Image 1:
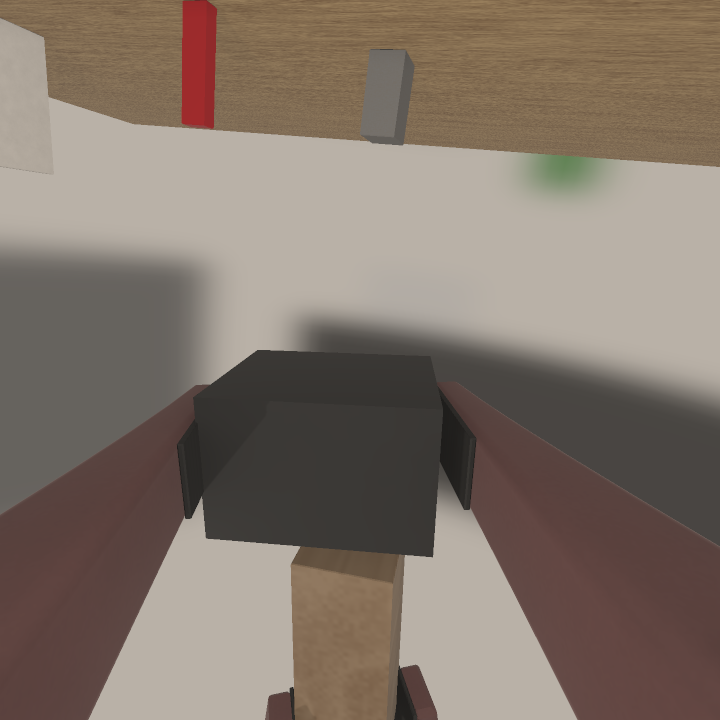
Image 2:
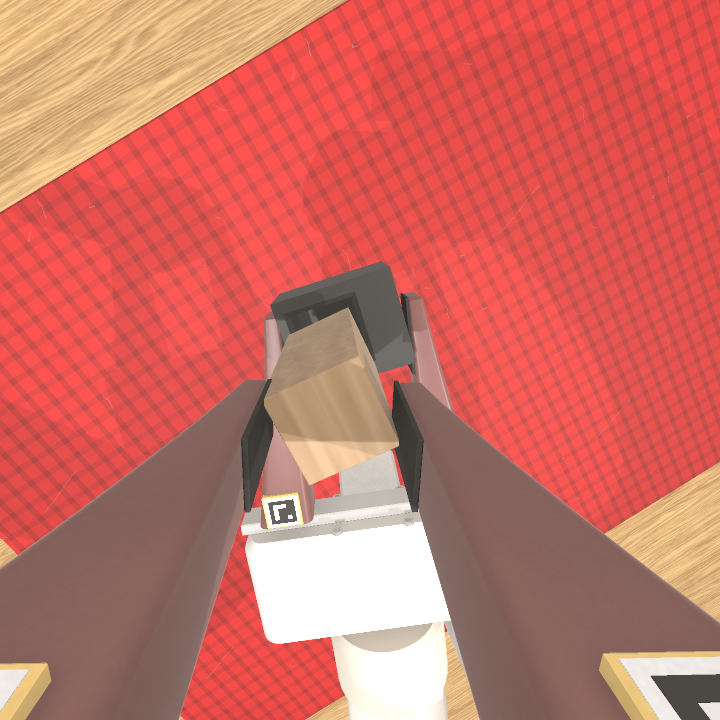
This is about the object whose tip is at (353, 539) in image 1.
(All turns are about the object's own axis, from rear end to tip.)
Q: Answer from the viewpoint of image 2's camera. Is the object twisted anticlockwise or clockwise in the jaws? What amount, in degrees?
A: anticlockwise, 27 degrees
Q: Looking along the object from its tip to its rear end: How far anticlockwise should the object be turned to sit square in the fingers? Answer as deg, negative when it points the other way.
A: +27
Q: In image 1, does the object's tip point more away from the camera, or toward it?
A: toward
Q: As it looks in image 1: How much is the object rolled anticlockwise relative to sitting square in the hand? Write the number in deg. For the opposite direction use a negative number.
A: -27
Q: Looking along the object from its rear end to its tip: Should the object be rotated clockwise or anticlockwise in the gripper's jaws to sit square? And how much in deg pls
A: clockwise, 27 degrees
